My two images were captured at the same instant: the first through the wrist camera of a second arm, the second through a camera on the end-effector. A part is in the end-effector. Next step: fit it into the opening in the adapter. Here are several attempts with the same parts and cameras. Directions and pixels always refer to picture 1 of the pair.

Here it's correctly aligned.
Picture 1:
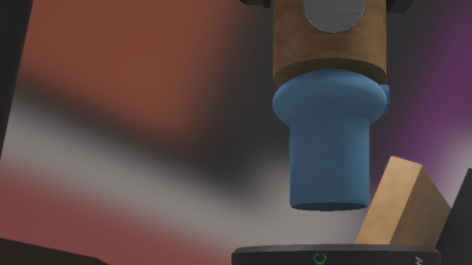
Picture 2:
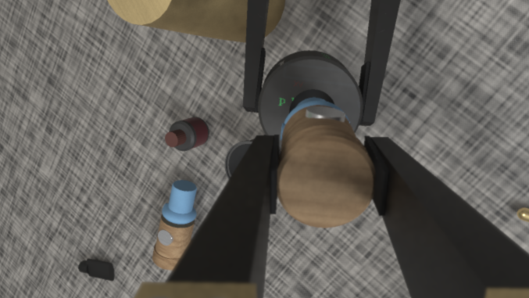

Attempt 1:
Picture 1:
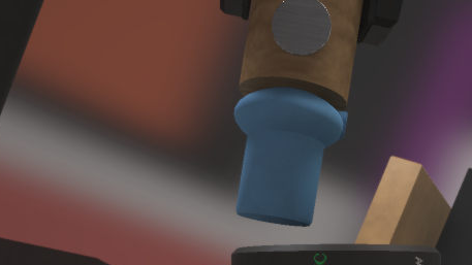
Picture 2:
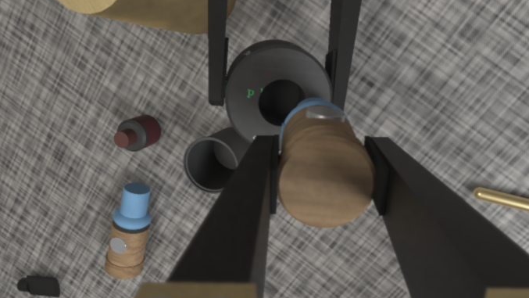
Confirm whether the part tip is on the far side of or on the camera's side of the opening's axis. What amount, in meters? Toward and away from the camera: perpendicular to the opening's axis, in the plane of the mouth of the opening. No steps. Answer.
far side, 0.0041 m
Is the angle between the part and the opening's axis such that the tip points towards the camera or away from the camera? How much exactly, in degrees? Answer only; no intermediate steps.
towards, 1°
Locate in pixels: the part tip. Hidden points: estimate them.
(273, 220)
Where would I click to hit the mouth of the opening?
(329, 249)
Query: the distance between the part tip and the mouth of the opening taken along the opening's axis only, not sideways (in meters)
0.0086 m
